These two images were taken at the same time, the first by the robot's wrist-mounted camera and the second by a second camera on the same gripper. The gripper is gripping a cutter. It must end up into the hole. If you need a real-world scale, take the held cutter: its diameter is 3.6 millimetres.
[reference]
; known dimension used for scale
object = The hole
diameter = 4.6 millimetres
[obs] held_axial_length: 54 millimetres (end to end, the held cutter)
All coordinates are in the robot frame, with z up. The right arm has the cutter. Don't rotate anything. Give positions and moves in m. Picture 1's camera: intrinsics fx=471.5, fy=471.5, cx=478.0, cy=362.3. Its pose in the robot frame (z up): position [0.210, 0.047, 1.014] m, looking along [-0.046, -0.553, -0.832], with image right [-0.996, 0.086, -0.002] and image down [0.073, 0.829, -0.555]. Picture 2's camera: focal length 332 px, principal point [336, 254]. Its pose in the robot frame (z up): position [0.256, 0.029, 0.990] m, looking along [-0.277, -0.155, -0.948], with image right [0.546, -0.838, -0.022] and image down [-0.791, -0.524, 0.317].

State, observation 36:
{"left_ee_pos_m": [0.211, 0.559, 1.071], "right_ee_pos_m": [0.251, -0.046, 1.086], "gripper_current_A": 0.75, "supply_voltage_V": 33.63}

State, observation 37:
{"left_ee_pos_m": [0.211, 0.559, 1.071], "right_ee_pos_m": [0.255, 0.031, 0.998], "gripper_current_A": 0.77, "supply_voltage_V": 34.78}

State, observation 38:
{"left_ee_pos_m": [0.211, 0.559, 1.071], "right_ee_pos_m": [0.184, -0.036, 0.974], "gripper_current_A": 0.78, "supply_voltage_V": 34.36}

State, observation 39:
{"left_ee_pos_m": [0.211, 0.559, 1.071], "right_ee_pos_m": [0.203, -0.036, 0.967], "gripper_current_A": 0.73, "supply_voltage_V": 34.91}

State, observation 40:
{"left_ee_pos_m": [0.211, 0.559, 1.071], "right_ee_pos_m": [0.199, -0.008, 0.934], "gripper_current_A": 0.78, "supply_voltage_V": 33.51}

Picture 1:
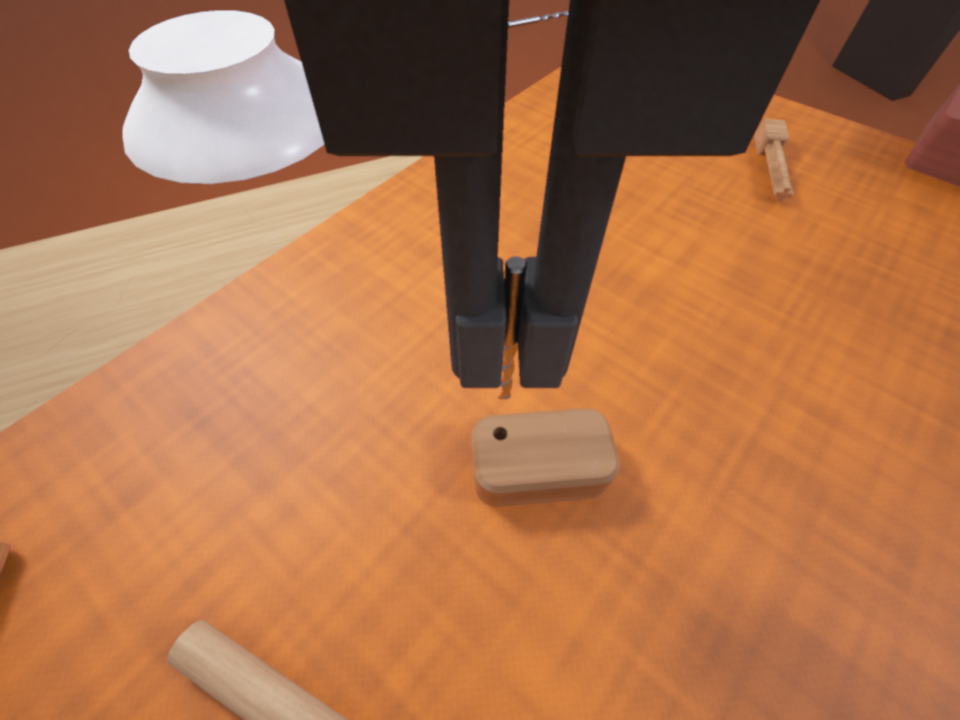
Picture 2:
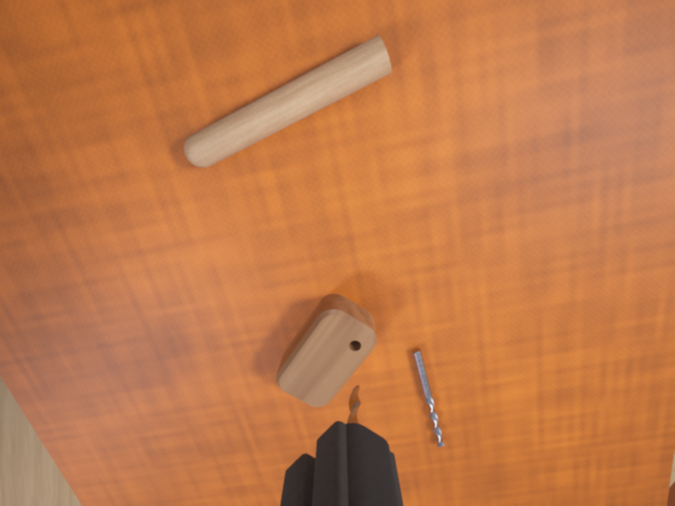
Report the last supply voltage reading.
33.51 V
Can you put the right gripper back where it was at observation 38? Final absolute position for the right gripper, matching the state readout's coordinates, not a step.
[0.184, -0.036, 0.974]
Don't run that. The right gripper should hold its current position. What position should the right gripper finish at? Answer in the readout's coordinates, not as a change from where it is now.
[0.199, -0.008, 0.934]
